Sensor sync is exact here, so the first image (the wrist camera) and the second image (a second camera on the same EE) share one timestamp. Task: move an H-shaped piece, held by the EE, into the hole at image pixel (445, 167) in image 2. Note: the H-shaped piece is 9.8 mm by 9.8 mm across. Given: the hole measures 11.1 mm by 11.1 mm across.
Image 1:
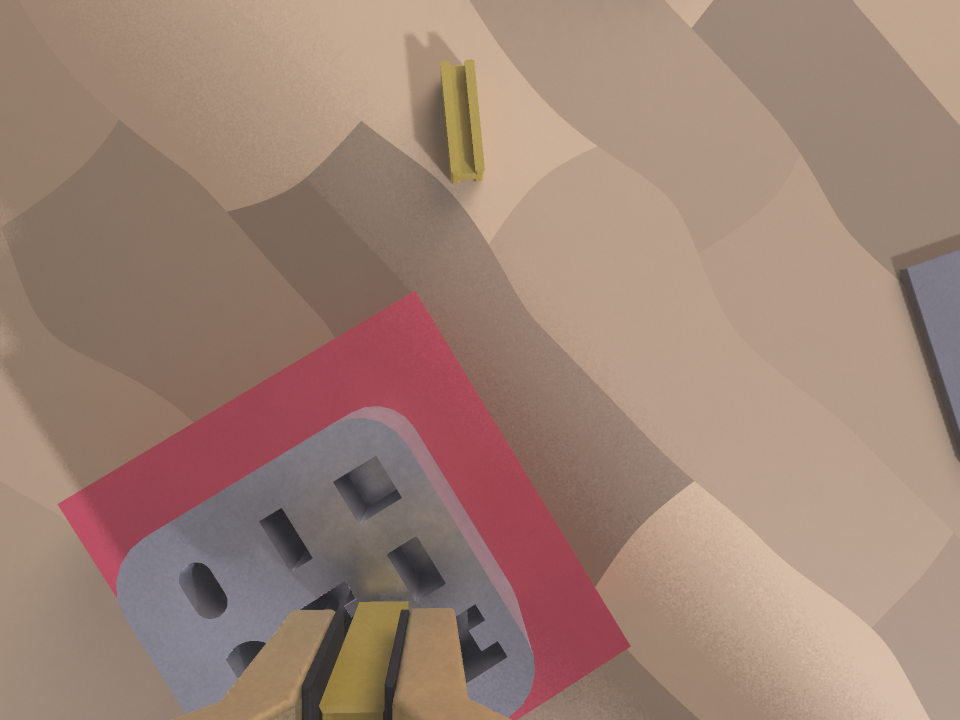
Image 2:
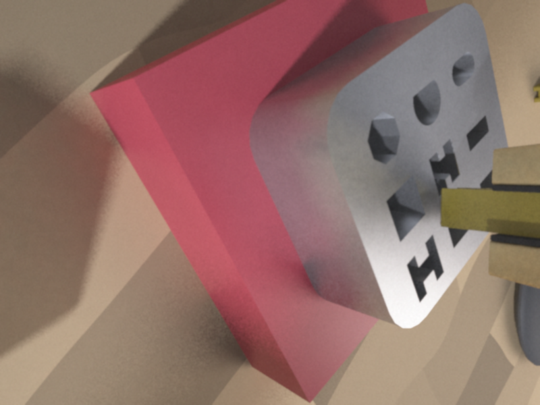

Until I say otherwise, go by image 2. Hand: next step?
Twist the H-shaped piece 31° anticlockwise, as seen from its rear end. Move the H-shaped piece 10.1 mm toward the top of the picture. Then push it straight in.
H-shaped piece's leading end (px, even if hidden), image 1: [384, 624]
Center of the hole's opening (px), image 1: [335, 619]
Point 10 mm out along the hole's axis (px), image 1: [324, 645]
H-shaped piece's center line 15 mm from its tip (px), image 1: [372, 668]
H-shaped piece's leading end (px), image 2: [449, 206]
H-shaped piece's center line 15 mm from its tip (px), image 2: [509, 210]
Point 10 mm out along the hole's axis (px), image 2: [483, 168]
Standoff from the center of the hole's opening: 2.0 mm
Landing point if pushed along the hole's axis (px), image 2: [442, 205]
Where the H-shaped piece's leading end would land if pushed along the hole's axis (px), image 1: [385, 619]
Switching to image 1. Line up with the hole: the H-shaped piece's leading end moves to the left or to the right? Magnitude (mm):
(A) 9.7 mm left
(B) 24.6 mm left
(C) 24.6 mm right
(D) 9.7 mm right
A
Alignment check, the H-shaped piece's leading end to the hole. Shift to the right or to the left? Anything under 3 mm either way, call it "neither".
Left
